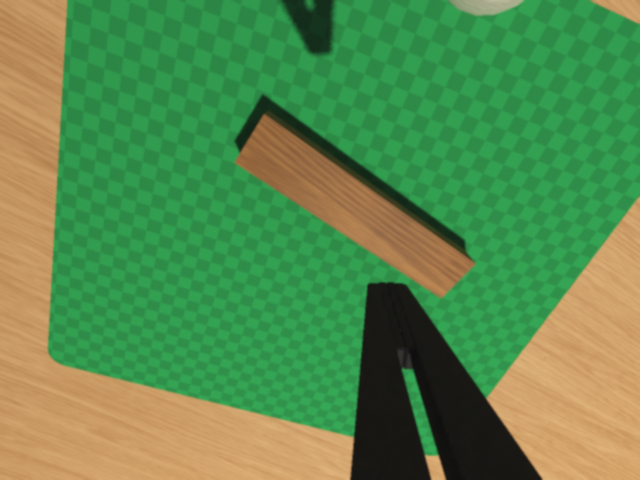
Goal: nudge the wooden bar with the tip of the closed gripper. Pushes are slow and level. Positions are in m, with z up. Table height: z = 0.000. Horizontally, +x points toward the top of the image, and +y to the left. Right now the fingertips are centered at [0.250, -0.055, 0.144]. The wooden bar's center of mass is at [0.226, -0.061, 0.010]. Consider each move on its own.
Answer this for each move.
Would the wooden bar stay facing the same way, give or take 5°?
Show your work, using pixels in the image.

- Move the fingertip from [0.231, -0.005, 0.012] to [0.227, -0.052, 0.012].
Center of mass: [361, 211]
Path: [276, 204] to [347, 210]
The line of the push goes through the center of mass.
The fingertip meets that side 60° from head-on, so it slides along it, and the force ends up left of the center of mass.
That turns it clockwise.
Answer: No.

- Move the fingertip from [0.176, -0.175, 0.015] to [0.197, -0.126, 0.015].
Center of mass: [361, 211]
Path: [517, 279] to [453, 252]
The line of the push goes through the center of mass.
That leaves almost no lever to turn it.
Answer: Yes.

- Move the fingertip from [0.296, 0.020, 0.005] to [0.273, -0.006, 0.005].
Center of mass: [361, 211]
Path: [231, 99] to [275, 137]
Looking along the push, its line passes 0.001 m right of the center of mass.
That leaves almost no lever to turn it.
Answer: Yes.
